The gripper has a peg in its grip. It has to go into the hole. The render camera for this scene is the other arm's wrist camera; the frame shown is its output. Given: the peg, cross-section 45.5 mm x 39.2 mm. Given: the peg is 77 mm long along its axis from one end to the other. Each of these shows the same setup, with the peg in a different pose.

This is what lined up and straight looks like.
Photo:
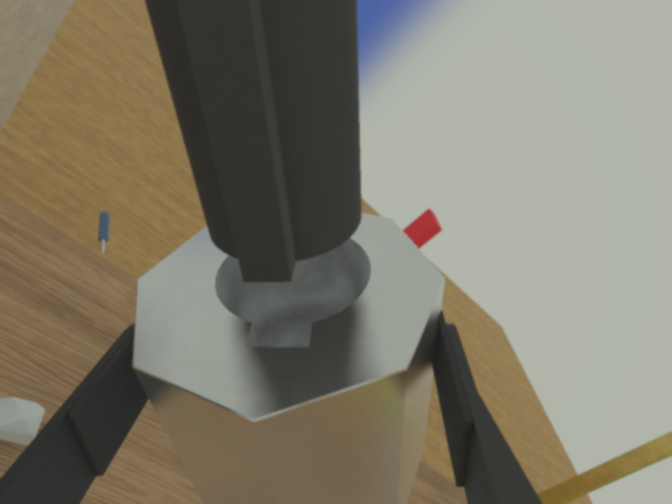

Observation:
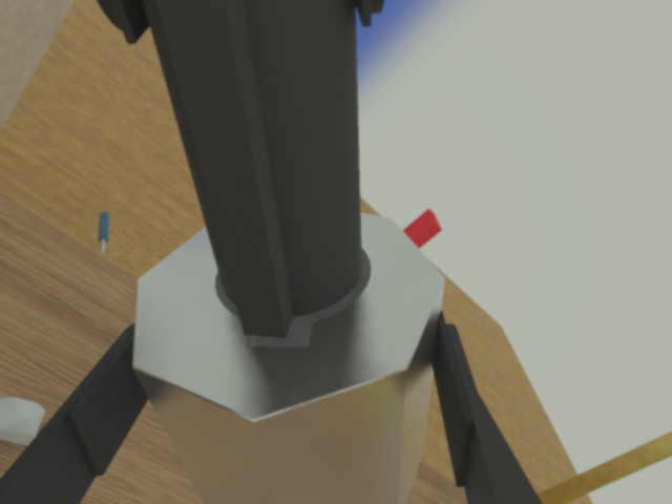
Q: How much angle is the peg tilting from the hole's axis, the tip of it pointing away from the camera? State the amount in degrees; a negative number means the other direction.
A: 0
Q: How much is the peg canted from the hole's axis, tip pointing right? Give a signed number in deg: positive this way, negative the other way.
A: 0
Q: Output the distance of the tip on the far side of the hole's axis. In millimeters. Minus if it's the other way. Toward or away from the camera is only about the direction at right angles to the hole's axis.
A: 0
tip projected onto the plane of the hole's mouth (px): (292, 269)
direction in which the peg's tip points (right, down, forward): [0.06, 0.81, 0.58]

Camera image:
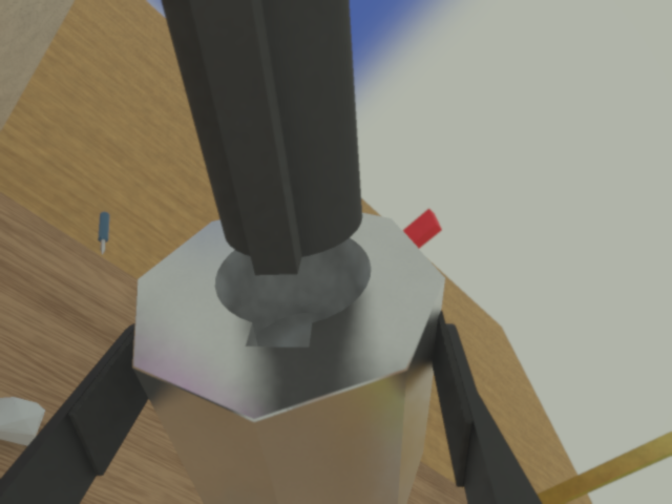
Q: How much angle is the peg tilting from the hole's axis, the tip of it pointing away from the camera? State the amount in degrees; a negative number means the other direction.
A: -3
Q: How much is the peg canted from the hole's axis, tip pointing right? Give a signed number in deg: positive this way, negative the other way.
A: 1
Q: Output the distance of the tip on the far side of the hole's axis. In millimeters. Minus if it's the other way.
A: 8
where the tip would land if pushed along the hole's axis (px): (297, 251)
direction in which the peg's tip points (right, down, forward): [0.09, 0.84, 0.54]

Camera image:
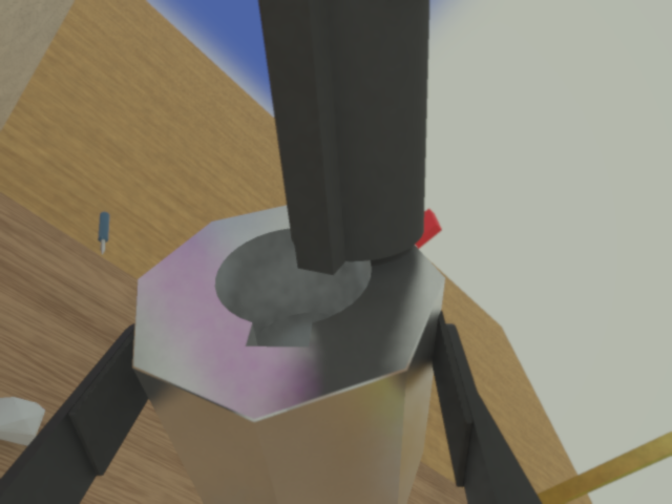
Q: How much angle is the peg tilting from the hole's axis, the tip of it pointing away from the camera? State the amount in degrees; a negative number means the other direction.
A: -8
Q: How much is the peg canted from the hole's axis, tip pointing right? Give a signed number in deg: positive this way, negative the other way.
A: 1
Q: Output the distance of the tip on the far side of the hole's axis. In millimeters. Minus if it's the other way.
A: 10
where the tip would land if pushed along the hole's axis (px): (357, 242)
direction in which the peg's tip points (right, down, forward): [0.08, 0.88, 0.47]

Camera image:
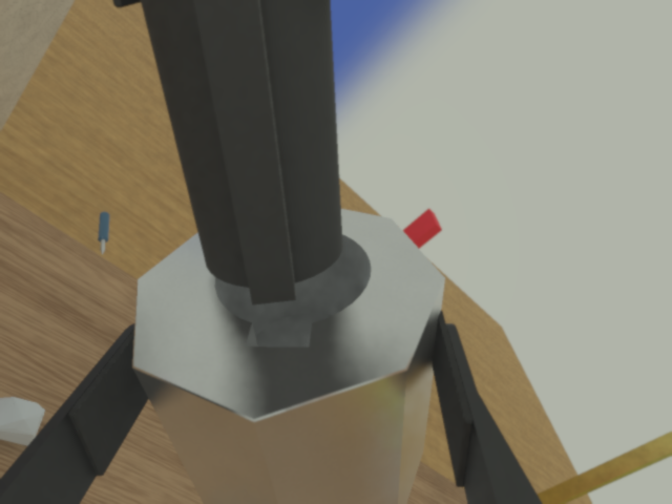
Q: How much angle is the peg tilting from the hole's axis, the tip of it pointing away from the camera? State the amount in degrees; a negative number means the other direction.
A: -5
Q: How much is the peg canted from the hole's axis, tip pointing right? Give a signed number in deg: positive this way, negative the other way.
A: -1
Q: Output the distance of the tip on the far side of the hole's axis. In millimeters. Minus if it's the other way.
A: 6
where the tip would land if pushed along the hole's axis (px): (276, 259)
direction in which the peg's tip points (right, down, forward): [0.05, 0.86, 0.51]

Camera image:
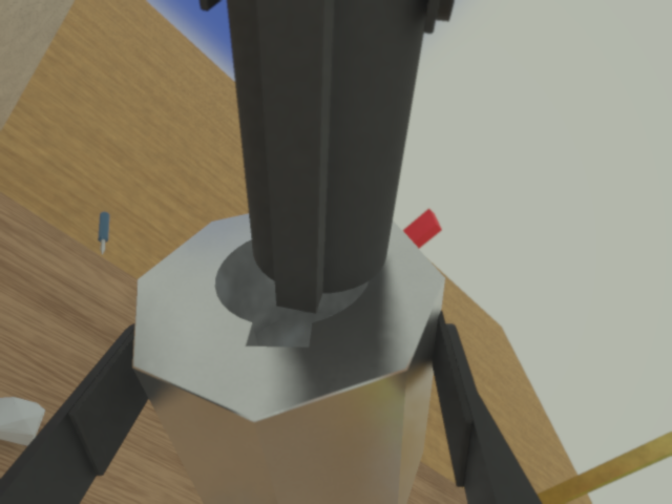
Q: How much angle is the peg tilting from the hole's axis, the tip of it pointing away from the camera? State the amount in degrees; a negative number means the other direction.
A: 5
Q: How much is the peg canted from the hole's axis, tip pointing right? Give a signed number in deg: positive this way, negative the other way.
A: -5
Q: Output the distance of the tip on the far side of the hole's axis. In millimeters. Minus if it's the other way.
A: 7
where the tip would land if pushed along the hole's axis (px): (321, 252)
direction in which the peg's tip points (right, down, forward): [-0.05, 0.76, 0.65]

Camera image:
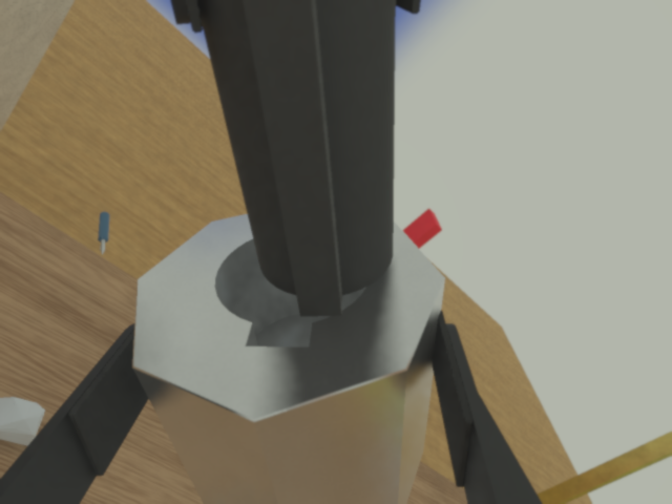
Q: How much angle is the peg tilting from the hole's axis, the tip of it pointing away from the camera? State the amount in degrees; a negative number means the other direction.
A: 2
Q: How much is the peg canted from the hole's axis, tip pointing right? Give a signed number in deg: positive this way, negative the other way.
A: 1
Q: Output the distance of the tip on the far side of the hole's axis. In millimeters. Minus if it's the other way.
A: 6
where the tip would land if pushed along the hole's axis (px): (326, 253)
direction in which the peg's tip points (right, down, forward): [0.08, 0.79, 0.61]
